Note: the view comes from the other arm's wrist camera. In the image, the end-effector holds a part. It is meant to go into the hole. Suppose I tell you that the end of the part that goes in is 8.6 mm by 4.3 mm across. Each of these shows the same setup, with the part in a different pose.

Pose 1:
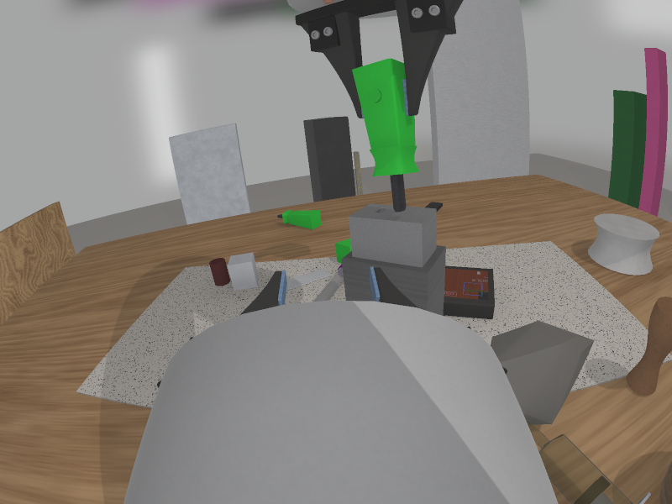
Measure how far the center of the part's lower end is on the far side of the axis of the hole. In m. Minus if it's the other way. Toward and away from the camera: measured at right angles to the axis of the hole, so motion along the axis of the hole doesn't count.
-0.0184
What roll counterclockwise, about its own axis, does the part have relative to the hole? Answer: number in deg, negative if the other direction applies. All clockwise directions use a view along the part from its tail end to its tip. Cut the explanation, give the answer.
-7
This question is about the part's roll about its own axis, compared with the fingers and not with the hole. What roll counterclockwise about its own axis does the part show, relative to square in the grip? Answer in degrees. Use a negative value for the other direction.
-5
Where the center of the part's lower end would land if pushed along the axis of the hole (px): (400, 219)
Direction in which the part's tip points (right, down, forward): [0.12, 0.96, 0.23]

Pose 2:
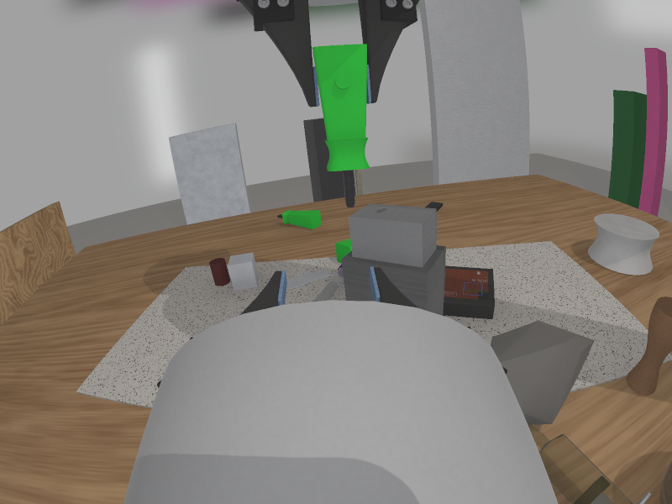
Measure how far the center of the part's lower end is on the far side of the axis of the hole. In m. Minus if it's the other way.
-0.0268
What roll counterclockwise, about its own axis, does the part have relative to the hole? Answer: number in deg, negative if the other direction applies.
+35
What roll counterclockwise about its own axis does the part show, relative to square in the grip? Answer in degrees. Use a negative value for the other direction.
-10
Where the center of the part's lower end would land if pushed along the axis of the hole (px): (352, 228)
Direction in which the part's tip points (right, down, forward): [0.08, 0.92, 0.37]

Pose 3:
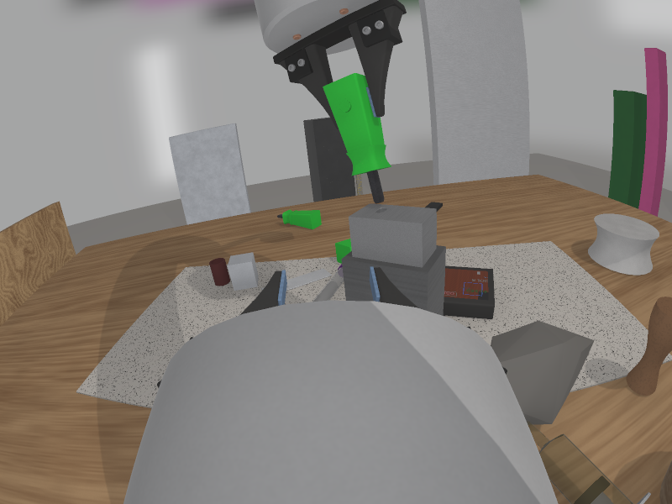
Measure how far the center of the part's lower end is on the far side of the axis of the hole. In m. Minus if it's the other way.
+0.0069
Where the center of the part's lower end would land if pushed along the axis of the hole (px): (380, 206)
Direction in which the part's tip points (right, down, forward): [0.24, 0.95, 0.18]
